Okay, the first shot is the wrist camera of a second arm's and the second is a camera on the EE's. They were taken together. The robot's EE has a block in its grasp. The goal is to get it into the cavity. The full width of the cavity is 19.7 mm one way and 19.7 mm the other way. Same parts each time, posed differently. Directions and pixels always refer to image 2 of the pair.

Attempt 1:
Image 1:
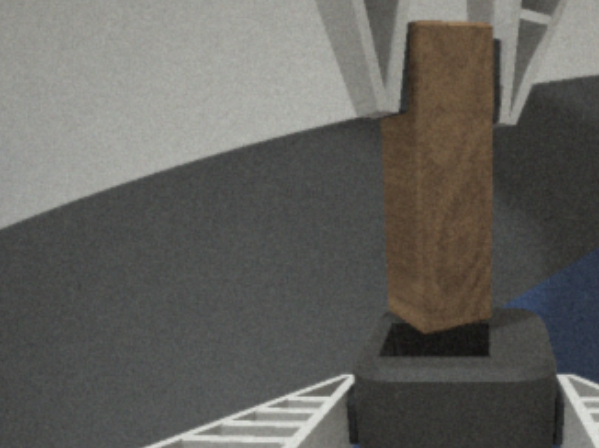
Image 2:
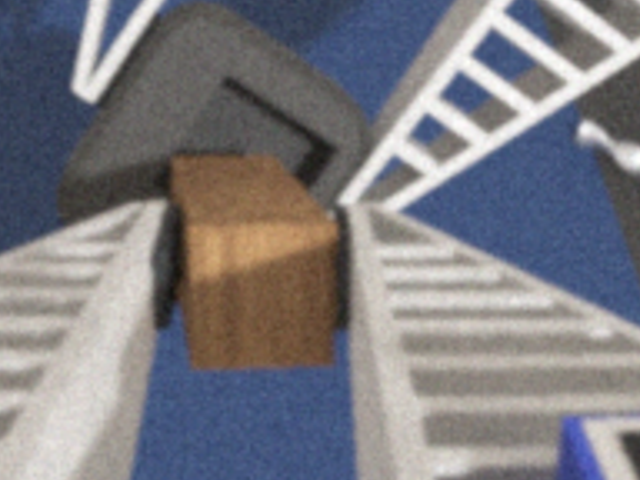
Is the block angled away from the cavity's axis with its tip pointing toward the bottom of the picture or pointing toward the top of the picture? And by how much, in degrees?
down, 3.9°
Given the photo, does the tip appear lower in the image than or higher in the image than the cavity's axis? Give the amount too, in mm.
lower, 5.1 mm
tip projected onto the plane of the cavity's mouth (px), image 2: [221, 202]

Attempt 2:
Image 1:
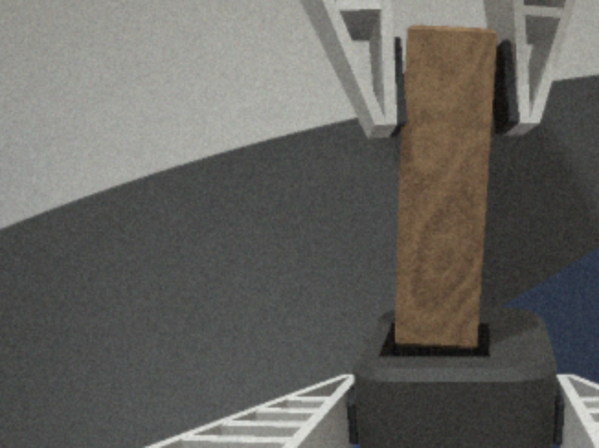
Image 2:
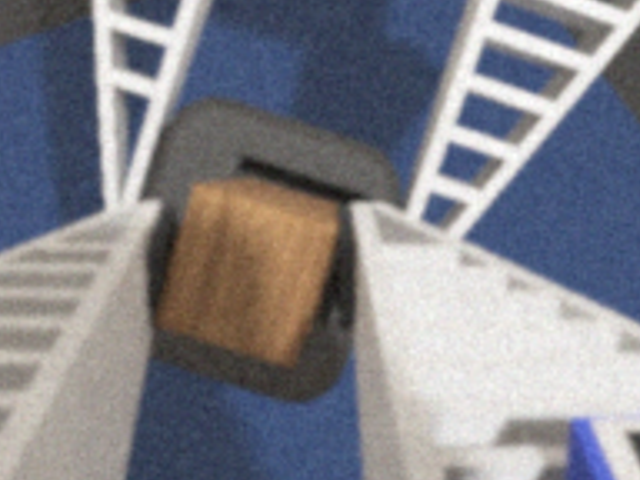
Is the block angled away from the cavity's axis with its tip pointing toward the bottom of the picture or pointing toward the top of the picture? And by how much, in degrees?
down, 1.1°
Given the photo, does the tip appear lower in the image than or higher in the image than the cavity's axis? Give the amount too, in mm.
lower, 0.2 mm
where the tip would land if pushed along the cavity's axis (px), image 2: [284, 241]

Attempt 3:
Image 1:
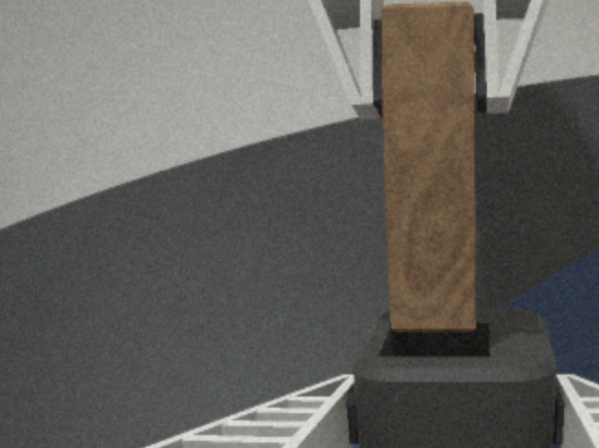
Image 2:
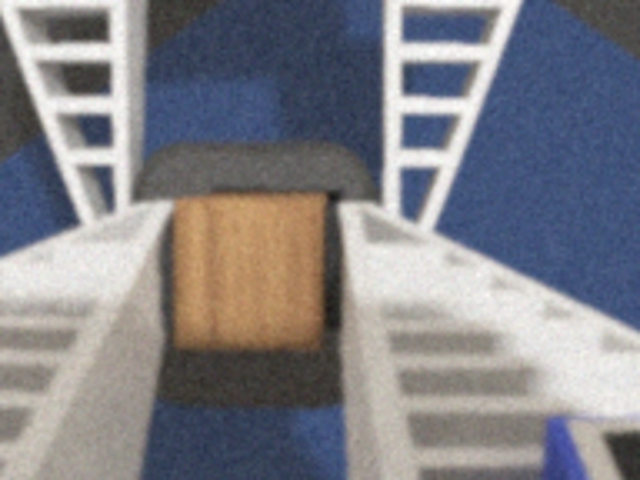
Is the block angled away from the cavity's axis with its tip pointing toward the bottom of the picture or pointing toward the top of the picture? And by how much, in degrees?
0.0°
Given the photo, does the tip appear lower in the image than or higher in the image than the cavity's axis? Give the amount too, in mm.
higher, 2.0 mm
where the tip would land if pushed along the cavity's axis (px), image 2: [276, 242]

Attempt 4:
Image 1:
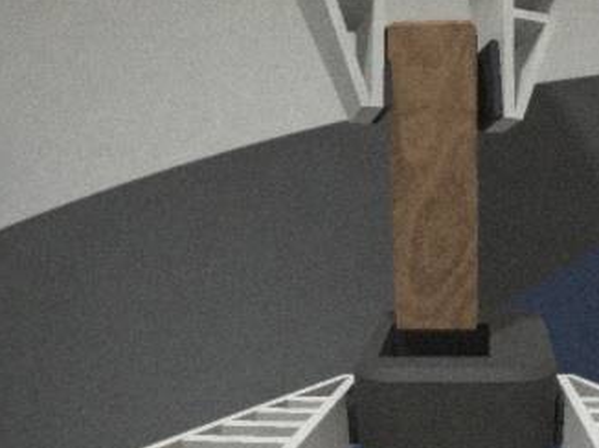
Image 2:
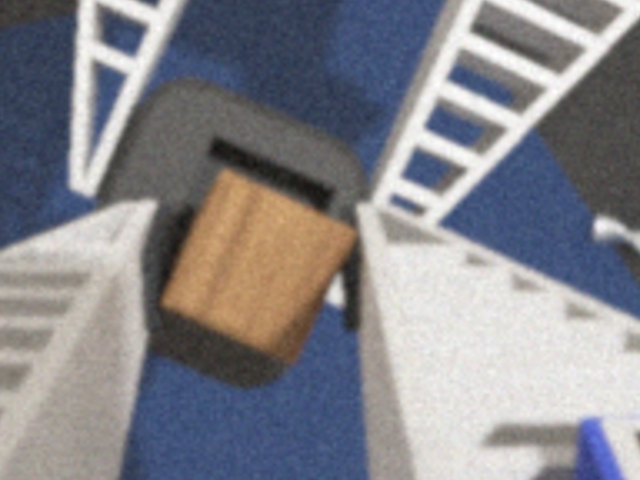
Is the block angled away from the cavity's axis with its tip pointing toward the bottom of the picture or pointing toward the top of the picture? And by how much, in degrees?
down, 1.2°
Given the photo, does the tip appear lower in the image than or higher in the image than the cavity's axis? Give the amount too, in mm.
lower, 4.4 mm
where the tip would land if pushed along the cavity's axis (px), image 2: [234, 254]

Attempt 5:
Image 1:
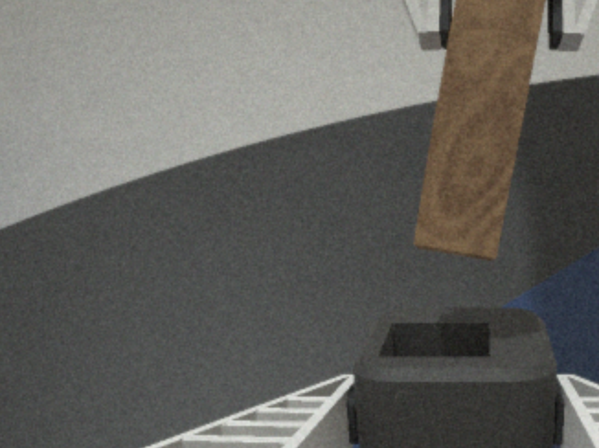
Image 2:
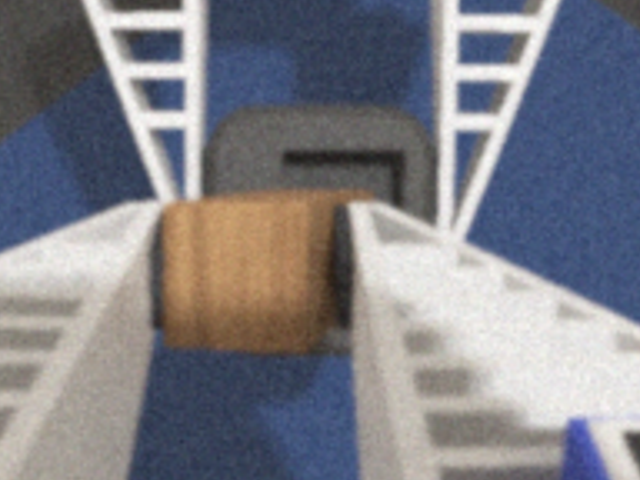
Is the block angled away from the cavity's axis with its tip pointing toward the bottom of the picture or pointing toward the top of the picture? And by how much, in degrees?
down, 0.8°
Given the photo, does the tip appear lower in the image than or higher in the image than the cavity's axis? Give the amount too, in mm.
lower, 3.1 mm
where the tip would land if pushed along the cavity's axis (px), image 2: [320, 232]
